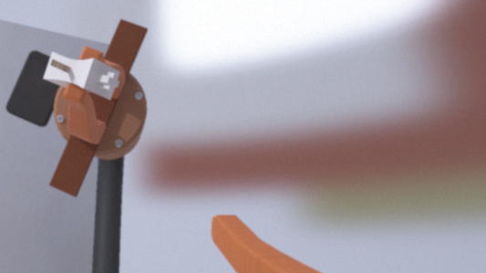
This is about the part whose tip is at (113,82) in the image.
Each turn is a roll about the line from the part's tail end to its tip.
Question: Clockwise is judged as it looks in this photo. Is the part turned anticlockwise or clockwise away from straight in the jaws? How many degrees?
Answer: Anticlockwise, 6°
